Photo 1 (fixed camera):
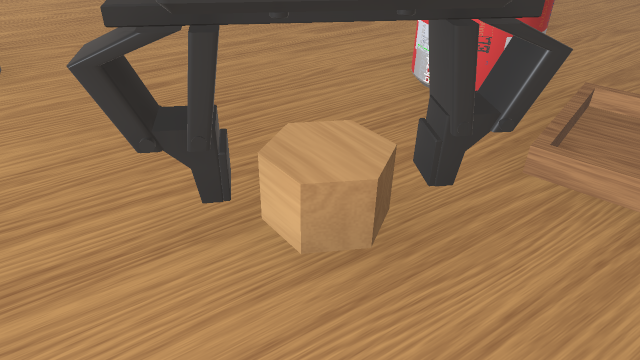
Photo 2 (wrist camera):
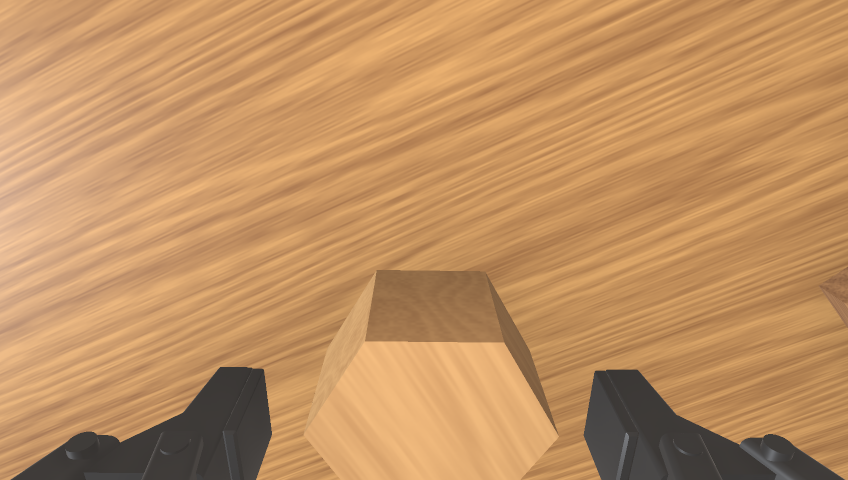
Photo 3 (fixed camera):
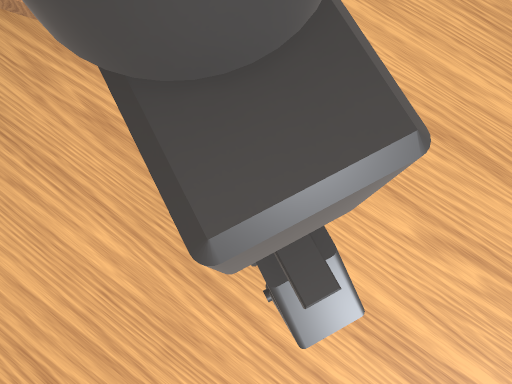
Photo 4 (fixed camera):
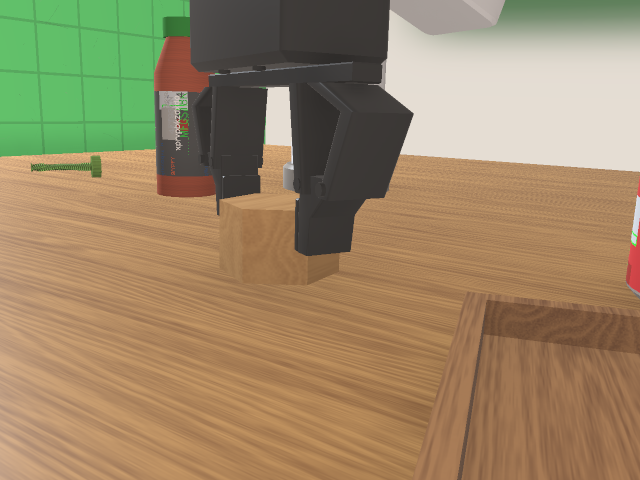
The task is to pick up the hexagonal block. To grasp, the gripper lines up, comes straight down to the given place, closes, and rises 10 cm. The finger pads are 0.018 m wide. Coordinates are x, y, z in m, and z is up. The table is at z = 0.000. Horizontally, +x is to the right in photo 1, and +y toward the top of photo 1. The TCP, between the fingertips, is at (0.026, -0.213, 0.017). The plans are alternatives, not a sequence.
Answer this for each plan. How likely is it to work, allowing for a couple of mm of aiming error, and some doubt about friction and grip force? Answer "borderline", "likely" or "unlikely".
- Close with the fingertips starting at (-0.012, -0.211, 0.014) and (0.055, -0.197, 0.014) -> borderline
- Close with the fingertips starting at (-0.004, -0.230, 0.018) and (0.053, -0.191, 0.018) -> likely
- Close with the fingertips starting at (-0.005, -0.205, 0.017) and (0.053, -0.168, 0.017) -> unlikely
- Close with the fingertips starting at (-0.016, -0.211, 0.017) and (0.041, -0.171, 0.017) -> unlikely
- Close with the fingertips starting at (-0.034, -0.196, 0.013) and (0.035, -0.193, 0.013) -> unlikely
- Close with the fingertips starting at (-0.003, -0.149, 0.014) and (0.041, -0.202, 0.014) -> unlikely
